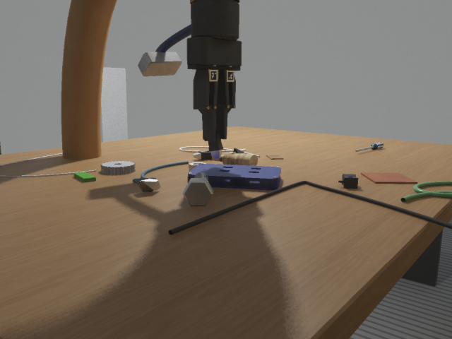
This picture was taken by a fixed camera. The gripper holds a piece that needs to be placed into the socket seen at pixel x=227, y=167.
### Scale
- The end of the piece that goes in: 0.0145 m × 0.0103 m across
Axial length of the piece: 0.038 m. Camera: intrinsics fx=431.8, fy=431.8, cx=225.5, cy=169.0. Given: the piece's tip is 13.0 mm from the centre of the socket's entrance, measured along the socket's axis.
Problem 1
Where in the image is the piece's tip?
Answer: (217, 158)

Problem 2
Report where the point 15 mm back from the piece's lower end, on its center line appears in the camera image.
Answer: (216, 148)

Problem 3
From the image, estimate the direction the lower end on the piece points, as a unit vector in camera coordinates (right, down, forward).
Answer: [0.18, 0.98, 0.12]

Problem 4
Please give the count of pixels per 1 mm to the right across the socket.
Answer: 0.6

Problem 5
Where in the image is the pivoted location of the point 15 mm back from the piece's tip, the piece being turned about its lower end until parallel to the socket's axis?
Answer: (217, 148)

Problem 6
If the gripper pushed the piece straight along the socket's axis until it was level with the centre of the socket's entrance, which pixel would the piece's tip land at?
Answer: (217, 166)

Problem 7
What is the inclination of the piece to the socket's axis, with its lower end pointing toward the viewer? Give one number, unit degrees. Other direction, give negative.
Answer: +4

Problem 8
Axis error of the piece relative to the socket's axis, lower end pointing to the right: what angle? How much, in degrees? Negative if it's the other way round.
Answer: +11

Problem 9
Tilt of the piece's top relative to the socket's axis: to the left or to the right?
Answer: Left

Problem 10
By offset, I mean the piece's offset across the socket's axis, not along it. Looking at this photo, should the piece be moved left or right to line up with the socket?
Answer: It should be moved right.

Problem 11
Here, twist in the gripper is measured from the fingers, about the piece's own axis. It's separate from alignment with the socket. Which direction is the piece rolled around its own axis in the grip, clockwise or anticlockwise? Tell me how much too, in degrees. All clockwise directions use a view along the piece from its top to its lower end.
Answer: Hard to tell from this view: somewhere between 3° anticlockwise and 53° anticlockwise. A closer look or another angle would help.

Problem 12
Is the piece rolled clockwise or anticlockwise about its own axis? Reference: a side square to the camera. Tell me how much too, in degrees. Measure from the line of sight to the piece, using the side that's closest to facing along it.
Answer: Hard to tell from this view: probably between 52° clockwise and 2° clockwise. A closer look or another angle would help.

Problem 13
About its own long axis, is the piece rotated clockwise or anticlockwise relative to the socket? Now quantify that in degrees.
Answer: Can't tell exactly from this view: probably between 43° clockwise and 7° anticlockwise. A closer look or another angle would help.
